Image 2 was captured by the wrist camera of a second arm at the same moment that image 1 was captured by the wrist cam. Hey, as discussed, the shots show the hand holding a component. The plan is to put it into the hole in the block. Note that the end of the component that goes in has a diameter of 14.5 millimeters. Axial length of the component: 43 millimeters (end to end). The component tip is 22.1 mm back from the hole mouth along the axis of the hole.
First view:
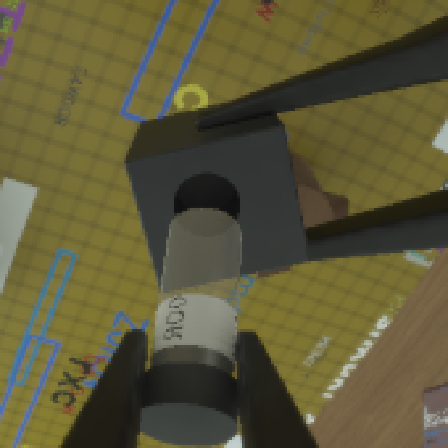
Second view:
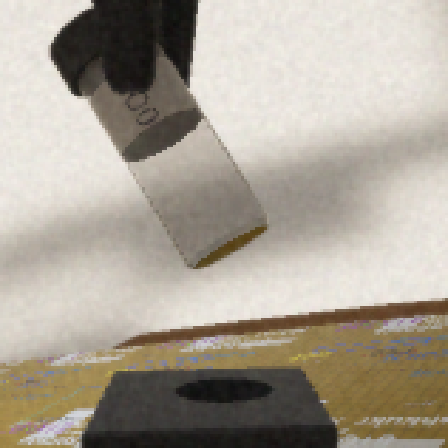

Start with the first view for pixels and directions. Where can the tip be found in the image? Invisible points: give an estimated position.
(205, 229)
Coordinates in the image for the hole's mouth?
(206, 205)
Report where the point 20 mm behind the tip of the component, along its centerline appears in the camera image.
(197, 313)
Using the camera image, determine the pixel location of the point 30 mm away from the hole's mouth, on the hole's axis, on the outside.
(209, 250)
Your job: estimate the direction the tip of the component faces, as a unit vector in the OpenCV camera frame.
[0.12, -0.81, 0.57]
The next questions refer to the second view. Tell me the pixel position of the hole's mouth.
(224, 389)
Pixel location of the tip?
(231, 247)
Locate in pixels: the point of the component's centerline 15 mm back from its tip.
(181, 165)
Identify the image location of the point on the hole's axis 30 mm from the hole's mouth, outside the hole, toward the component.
(218, 196)
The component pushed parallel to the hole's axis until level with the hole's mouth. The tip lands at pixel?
(234, 388)
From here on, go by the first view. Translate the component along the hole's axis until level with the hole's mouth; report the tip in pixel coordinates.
(204, 198)
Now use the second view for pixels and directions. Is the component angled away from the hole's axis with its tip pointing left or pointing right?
right
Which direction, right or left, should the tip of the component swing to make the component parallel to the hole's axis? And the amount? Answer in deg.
29° left
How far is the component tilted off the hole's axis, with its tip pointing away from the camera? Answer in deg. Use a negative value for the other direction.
-12
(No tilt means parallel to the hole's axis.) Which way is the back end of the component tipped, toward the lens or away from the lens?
Away from the lens
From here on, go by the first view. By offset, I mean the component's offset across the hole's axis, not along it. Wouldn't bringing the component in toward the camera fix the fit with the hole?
No
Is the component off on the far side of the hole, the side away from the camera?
No
